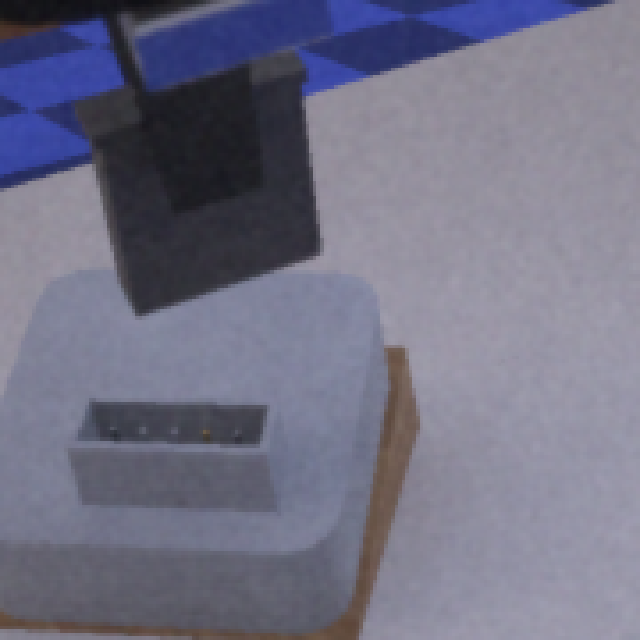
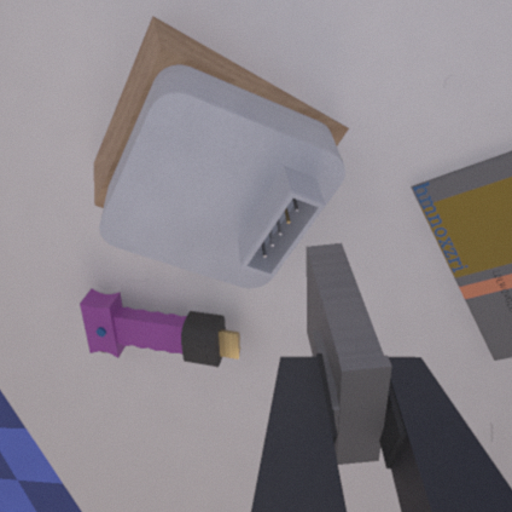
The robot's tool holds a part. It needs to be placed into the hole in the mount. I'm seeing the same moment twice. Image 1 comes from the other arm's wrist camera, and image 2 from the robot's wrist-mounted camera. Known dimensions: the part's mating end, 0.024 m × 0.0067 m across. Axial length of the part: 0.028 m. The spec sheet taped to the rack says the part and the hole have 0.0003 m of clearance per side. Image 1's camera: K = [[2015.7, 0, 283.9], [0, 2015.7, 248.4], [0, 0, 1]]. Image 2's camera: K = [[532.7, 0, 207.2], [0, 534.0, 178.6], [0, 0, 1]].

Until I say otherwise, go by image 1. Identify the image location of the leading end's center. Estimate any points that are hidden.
[221, 270]
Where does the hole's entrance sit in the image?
[172, 423]
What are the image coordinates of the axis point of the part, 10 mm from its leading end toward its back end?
[211, 209]
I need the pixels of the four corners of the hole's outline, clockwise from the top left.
[89, 400], [268, 405], [259, 446], [76, 440]
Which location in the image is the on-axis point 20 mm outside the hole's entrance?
[146, 312]
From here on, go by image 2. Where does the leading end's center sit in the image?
[322, 288]
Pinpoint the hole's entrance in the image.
[281, 238]
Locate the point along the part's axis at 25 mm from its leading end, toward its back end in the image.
[356, 400]
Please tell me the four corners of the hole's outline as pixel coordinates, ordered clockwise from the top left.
[293, 197], [318, 207], [270, 274], [246, 266]
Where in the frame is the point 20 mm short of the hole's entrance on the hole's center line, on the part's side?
[293, 297]
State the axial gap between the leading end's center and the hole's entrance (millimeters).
27 mm
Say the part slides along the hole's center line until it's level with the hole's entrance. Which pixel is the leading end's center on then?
[301, 207]
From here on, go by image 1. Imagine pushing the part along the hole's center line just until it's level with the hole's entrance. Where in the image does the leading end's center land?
[251, 423]
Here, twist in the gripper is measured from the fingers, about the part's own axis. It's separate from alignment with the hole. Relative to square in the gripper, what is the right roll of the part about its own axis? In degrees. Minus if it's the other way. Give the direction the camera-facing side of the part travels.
5.9
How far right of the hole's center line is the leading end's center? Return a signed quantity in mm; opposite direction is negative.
10
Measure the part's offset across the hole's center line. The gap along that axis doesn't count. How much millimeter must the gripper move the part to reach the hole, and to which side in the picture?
10 mm to the left
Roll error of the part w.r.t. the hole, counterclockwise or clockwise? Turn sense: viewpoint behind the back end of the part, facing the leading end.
counterclockwise
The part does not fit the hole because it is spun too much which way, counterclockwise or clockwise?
counterclockwise
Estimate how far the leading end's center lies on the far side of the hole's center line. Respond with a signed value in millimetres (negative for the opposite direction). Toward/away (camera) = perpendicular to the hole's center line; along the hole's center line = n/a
-3
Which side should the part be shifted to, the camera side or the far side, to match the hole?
The far side, 3 mm.
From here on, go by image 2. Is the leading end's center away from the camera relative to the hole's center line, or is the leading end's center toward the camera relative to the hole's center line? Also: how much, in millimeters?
toward, 8 mm
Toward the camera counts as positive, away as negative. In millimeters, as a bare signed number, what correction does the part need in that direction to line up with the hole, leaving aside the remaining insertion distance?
-8
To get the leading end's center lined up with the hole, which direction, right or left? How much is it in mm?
left, 6 mm
